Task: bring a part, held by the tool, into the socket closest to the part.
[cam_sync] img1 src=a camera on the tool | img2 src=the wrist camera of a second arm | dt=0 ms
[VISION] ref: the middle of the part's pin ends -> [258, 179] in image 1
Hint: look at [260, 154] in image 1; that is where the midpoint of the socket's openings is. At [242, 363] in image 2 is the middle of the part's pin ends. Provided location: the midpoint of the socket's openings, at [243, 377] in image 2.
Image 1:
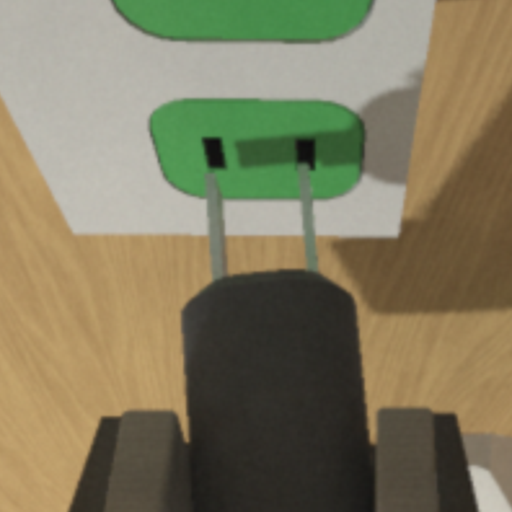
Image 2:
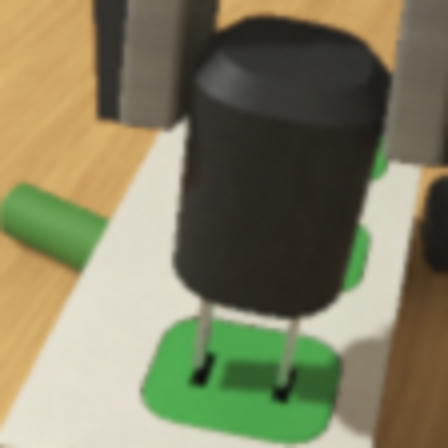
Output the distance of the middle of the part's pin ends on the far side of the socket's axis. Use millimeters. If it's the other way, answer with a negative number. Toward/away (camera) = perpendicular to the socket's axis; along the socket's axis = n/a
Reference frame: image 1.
1
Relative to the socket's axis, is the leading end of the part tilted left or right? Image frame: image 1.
left
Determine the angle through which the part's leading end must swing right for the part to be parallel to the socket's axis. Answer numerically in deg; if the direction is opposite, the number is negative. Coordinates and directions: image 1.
5.1
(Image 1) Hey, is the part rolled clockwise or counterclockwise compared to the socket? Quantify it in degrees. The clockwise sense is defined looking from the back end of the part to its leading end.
counterclockwise, 2.9°
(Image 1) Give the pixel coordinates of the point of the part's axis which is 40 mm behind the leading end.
[281, 454]
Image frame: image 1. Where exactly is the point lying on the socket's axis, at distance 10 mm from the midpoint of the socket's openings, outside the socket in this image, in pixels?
[259, 219]
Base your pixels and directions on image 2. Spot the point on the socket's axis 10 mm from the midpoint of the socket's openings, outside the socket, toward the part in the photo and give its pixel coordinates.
[245, 329]
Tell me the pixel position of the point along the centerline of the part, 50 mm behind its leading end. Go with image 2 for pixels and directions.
[294, 75]
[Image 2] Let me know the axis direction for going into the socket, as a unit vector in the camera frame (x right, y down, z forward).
[-0.07, 0.72, 0.69]
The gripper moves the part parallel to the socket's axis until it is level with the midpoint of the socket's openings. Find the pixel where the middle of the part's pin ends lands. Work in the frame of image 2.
[241, 379]
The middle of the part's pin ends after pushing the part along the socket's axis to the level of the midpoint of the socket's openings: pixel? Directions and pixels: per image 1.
[259, 156]
